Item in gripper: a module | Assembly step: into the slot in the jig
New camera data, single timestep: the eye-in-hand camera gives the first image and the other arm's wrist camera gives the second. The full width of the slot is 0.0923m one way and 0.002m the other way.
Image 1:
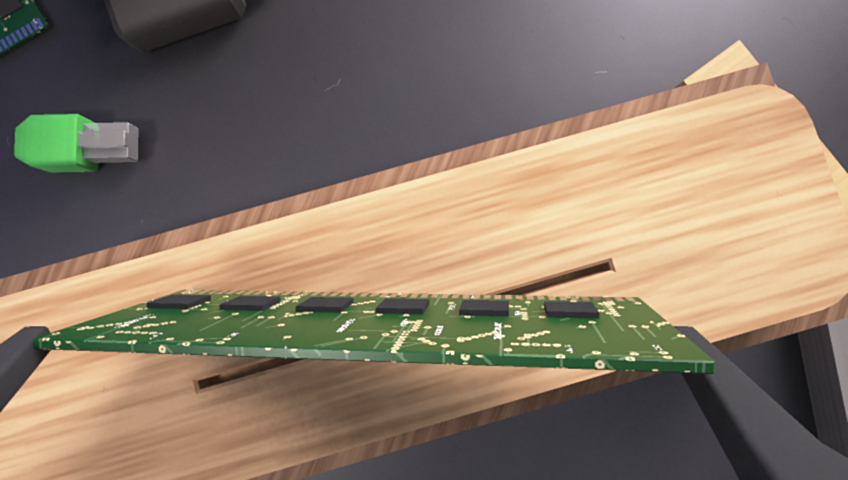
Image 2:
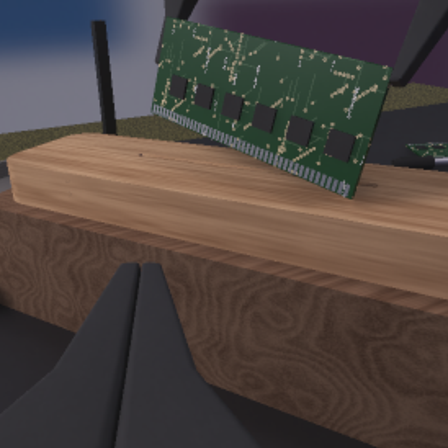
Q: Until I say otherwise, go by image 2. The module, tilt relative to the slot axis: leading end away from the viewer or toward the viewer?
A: toward

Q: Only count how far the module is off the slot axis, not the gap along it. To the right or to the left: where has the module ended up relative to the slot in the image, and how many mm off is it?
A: To the left, 2.9 mm

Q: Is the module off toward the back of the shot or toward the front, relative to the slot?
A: Toward the front

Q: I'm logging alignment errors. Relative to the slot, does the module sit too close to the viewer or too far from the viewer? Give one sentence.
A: It sits too close to the viewer.

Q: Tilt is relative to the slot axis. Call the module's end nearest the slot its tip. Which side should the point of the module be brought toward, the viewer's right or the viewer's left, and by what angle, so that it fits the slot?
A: The viewer's right, 13.6°

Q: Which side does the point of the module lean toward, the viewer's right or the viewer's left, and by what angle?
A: The viewer's left, 13.6°

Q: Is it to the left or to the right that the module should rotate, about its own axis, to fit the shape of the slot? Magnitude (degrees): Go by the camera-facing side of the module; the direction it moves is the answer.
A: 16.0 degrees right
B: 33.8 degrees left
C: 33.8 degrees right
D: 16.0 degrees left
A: A
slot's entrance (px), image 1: (406, 325)
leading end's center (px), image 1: (396, 296)
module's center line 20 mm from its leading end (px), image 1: (372, 321)
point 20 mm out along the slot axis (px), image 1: (403, 333)
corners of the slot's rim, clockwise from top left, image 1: (205, 378), (600, 263), (603, 272), (207, 387)
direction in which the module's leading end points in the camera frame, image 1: [0.15, -0.10, 0.98]
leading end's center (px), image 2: (234, 148)
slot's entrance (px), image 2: (243, 167)
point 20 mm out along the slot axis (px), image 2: (242, 113)
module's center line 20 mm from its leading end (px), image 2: (247, 91)
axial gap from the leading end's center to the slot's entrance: 9.0 mm
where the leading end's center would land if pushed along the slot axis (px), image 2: (235, 173)
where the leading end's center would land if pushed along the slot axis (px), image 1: (398, 296)

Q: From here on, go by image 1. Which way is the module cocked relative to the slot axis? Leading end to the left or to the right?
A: right

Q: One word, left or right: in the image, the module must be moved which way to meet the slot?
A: right
